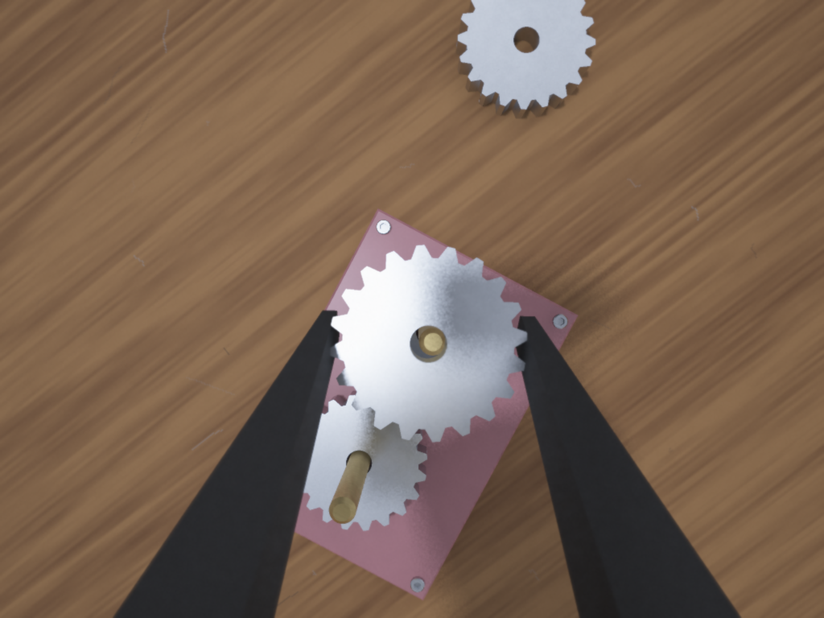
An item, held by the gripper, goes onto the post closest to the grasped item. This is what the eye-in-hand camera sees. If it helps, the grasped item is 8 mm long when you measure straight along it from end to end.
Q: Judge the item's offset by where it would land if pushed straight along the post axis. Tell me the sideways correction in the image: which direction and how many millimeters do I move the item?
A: Right, 2 mm
